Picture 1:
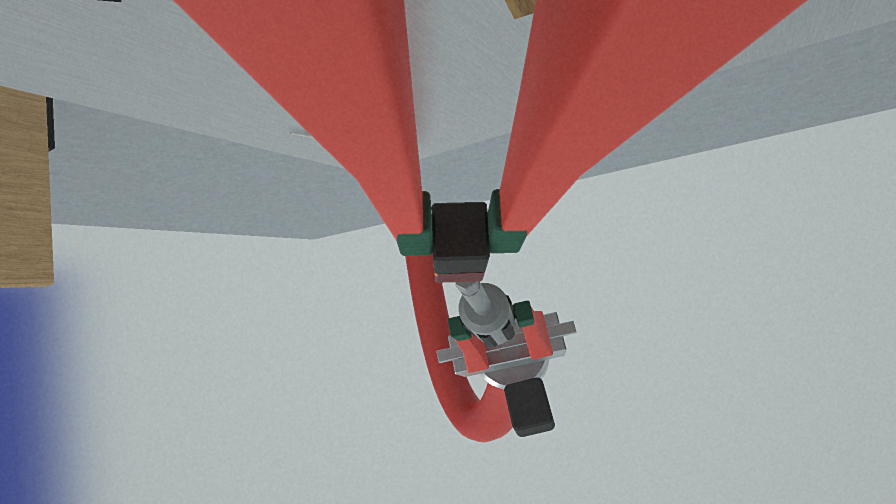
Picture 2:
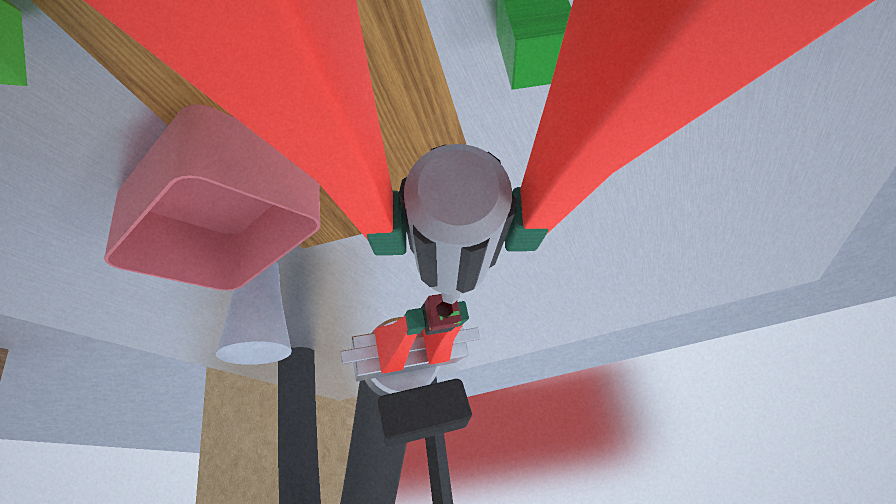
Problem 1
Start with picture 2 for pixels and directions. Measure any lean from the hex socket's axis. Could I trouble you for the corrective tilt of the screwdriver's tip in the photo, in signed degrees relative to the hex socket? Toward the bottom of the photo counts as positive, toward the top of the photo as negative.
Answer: +2°
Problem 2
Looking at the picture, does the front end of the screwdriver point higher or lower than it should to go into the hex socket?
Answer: higher
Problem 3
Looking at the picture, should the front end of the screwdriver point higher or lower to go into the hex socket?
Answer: lower
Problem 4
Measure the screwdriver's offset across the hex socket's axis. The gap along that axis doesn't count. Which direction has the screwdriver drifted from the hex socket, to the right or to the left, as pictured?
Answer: It has drifted to the left.
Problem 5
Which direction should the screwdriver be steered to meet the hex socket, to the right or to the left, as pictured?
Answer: It should be steered to the right.
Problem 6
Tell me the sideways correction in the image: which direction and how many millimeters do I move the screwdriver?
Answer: Right, 3.0 mm
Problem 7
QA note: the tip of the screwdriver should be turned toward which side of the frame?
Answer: Left
